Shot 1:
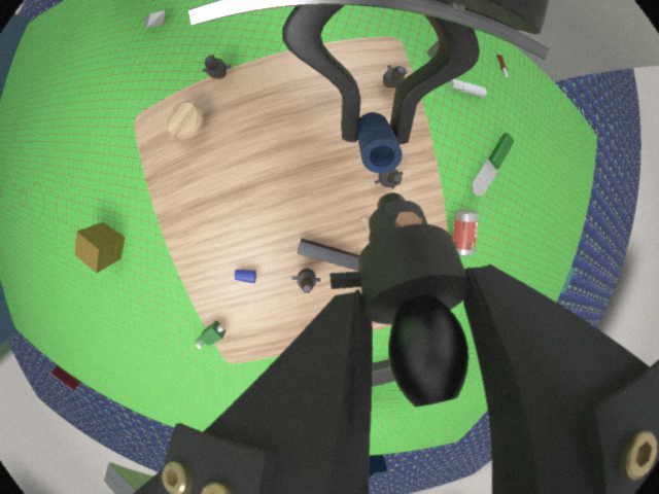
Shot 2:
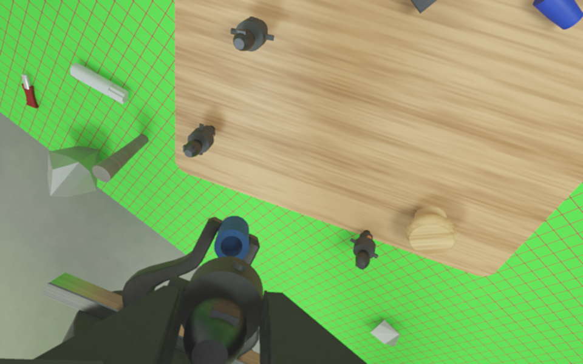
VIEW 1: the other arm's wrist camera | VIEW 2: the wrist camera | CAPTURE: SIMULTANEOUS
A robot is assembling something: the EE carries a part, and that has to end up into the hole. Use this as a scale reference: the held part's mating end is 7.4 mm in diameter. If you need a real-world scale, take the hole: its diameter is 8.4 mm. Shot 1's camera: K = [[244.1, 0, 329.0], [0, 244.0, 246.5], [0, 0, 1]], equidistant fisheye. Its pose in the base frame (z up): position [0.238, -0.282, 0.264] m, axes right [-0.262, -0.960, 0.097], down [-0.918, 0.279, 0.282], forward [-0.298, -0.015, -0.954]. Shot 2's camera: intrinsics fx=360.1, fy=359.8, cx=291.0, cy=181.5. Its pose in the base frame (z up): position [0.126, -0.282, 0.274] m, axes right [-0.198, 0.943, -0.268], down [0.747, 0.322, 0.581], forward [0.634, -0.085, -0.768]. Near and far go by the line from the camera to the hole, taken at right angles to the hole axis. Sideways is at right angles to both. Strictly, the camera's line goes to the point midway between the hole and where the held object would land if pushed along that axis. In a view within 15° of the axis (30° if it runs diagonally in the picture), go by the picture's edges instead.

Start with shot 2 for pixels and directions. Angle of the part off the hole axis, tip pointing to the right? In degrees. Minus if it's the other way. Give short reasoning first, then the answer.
Tip at (231, 269)
30 mm back along its center line: (220, 315)
If it were straight, that would be at (225, 315)
The difference has a component of 5.3 px to the left
At about 4.13 px/mm, that's 5.3 / 4.13 = 1.3 mm
Its back end leans asin(1.3 / 30) = 2° that way, so its tip points to the right
So: +2
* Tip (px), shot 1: (390, 203)
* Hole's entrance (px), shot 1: (382, 156)
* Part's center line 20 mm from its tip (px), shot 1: (409, 269)
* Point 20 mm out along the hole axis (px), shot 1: (393, 196)
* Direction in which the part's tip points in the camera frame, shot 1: [-0.04, -0.78, 0.62]
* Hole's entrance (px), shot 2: (231, 246)
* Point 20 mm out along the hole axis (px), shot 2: (228, 265)
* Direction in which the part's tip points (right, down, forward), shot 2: [-0.07, -0.13, 0.99]
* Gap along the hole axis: 22.5 mm
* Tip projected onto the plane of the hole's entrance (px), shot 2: (234, 247)
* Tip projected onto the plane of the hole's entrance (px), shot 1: (378, 157)
